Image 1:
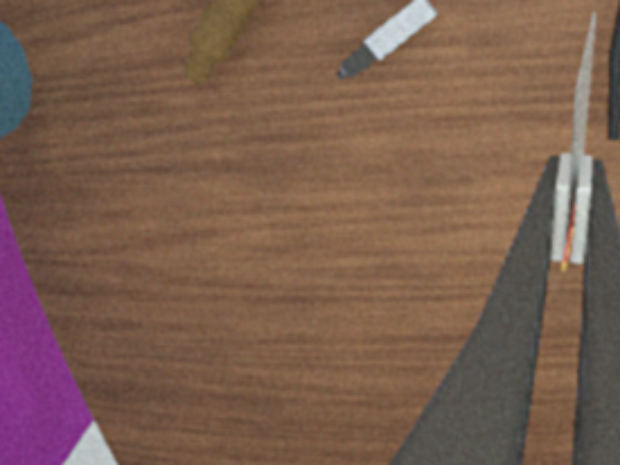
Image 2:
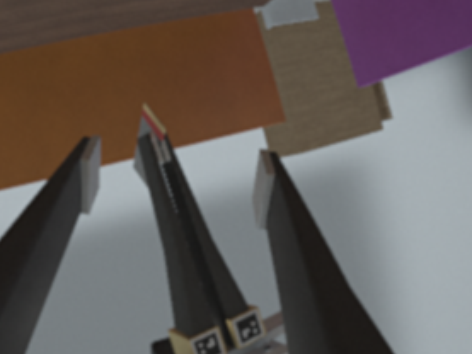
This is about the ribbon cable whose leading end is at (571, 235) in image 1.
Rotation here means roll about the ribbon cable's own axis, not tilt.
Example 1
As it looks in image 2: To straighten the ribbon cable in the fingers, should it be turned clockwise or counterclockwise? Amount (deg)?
6 degrees clockwise
